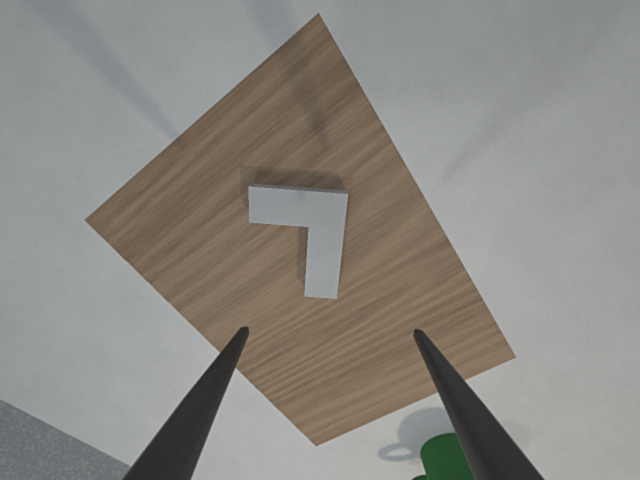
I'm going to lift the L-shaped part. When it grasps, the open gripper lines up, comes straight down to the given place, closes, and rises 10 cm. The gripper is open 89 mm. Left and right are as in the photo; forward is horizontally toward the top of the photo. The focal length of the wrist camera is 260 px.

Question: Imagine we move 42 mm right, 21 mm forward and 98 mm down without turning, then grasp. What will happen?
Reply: A finger hits the L-shaped part on the way in.

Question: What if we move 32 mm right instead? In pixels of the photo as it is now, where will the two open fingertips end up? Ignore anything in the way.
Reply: (307, 331) and (473, 334)

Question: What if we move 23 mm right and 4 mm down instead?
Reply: (292, 325) and (453, 328)
